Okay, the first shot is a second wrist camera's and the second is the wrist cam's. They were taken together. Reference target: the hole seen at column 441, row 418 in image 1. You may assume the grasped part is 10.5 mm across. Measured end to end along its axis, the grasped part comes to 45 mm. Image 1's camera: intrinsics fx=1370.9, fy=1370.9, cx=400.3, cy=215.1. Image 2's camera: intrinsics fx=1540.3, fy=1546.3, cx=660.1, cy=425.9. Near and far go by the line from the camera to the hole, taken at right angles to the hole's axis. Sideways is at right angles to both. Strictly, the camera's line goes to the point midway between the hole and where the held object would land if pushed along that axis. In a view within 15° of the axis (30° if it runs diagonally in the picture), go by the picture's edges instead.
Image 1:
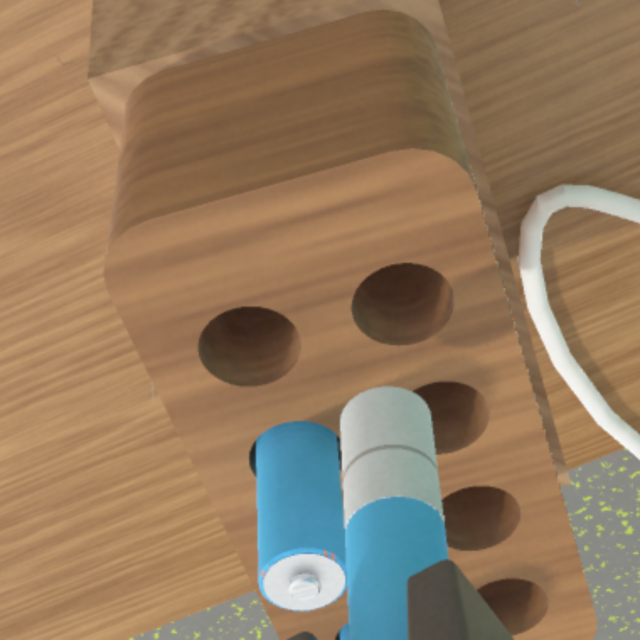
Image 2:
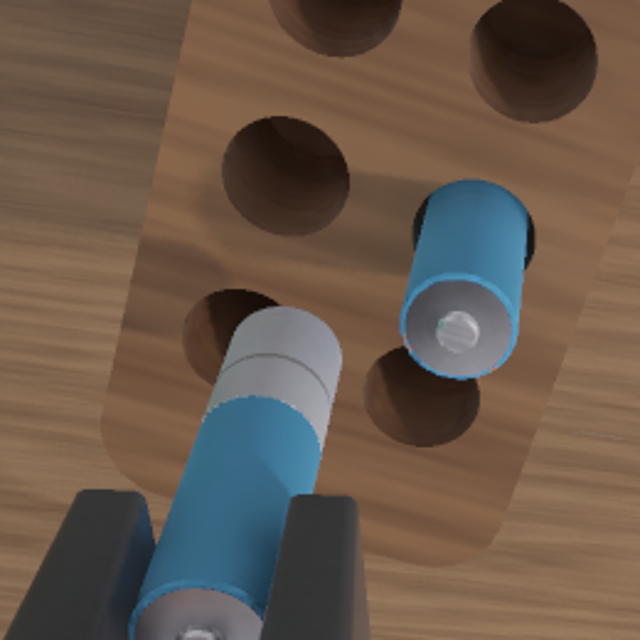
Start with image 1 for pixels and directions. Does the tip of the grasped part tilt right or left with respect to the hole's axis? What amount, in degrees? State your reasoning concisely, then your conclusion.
Tip at [385, 418]
30 mm back along its center line: [403, 628]
If it were straight, that would be at [413, 626]
The difference has a component of 11.1 px left
At about 10.28 px/mm, that's 11.1 / 10.28 = 1.1 mm
Its tail end leans asin(1.1 / 30) = 2° that way, so its tip points right
Answer: right, 2 degrees
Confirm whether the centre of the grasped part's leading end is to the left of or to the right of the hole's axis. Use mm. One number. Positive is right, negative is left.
-6.7
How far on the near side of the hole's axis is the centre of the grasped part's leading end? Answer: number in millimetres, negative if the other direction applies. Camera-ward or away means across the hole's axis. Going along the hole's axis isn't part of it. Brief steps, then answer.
Image 1: tip at [385, 418], hole at [441, 418]
Image 2: tip at [286, 354], hole at [285, 177]
Let g be the gap along the axis, d the offset away from image 1's camera, and s the offset to the right in image 1
s ≈ -6.7 mm
In image 1 it looks -1.2 mm out along the axis: 0.68 g + 0.73 d + 0.02 s = -1.2
In image 2 it looks 15.1 mm out along the axis: 0.39 g - 0.92 d + 0.04 s = 15.1
Solving: g = 11.2 mm, d = -11.9 mm
Answer: 11.9
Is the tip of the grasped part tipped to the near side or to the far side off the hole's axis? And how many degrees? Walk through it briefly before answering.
Tip at [385, 418]
30 mm back along its center line: [403, 628]
If it were straight, that would be at [413, 626]
The difference has a component of 0.7 px to the far side
At about 6.79 px/mm, that's 0.7 / 6.79 = 0.1 mm
Its tail end leans asin(0.1 / 30) = 0° that way
Answer: 0 degrees
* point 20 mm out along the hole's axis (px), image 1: [463, 535]
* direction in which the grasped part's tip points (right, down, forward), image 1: [-0.07, -0.56, 0.83]
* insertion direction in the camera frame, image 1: [-0.10, -0.55, 0.83]
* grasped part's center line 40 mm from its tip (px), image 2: [212, 608]
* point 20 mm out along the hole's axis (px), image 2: [246, 259]
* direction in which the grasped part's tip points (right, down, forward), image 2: [-0.07, -0.51, 0.86]
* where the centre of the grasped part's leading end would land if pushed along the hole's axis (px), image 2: [305, 303]
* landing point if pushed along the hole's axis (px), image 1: [376, 356]
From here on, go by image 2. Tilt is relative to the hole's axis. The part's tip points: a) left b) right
a
